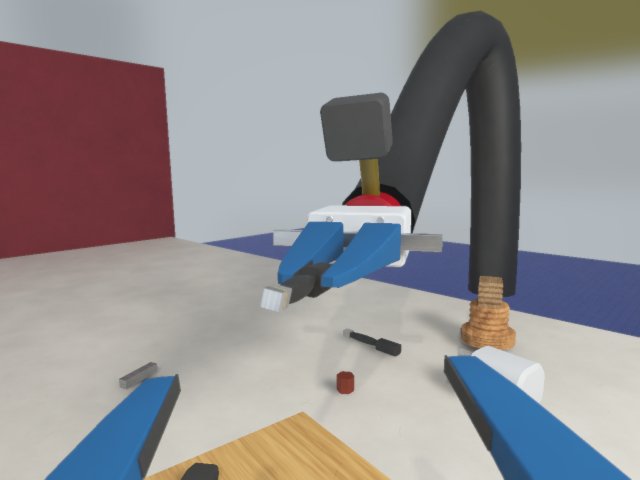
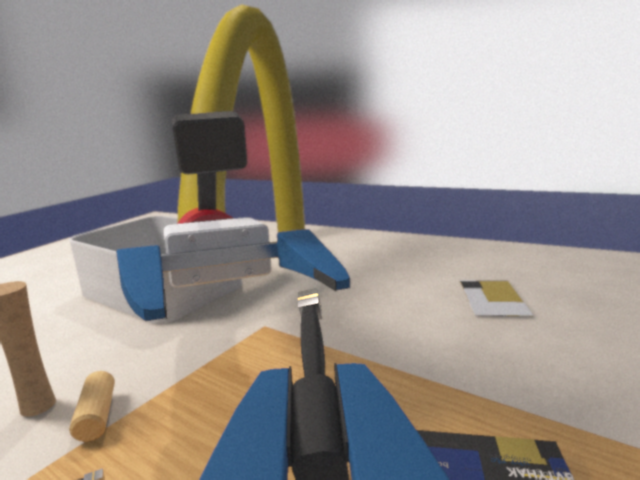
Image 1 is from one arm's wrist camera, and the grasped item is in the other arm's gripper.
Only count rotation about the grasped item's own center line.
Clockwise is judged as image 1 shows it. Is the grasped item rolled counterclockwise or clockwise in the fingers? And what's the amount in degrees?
Clockwise, 10.8°
